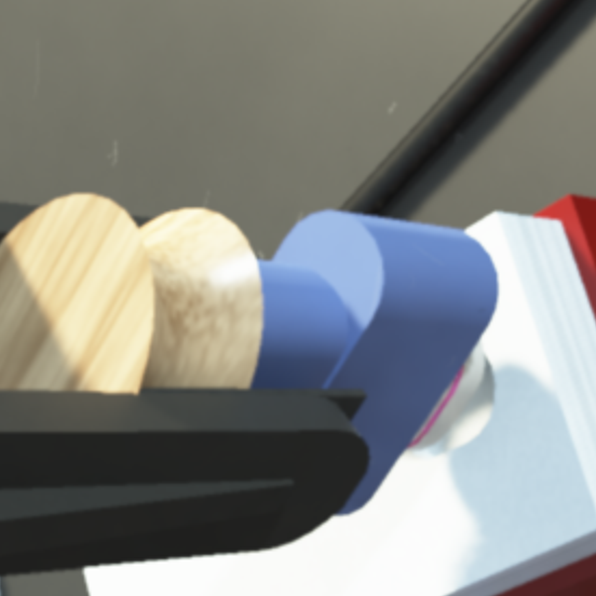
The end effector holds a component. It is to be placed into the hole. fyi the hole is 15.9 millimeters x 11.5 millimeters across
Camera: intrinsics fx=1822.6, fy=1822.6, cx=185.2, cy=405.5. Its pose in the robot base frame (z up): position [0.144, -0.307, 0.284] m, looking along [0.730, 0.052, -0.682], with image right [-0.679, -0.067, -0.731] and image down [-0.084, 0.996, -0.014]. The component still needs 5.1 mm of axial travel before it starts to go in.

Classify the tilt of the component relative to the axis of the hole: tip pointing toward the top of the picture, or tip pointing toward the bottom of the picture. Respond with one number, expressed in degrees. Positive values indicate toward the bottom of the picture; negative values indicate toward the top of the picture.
0
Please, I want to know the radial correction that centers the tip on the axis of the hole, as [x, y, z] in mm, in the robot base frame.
[3.4, 2.1, 0.0]
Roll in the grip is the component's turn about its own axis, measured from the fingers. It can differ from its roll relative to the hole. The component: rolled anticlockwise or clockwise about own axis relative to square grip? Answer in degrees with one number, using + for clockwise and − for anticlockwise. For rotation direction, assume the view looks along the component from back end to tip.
-4
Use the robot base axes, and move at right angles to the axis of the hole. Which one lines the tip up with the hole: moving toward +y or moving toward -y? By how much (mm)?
+y, 2.1 mm
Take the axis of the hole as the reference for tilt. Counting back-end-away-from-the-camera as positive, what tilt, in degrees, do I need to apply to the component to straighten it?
6 degrees
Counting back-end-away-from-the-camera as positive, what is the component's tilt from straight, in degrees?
-6 degrees
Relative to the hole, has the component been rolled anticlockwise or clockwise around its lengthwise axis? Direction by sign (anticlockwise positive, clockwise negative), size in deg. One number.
29
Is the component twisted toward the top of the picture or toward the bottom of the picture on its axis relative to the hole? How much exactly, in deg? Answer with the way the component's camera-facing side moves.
up, 29 degrees
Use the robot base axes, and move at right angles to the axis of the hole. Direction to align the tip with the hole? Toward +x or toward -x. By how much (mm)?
+x, 3.4 mm
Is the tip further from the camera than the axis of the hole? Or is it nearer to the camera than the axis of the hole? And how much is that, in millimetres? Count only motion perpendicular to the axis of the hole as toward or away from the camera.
nearer, 3.5 mm
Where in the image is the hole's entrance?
(432, 397)
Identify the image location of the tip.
(426, 377)
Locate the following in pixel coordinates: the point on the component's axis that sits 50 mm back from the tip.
(57, 364)
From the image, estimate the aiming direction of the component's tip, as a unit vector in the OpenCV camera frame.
[0.66, 0.01, 0.75]
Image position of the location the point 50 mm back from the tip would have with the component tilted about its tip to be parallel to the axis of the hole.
(14, 361)
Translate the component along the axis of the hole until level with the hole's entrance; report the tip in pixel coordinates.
(460, 378)
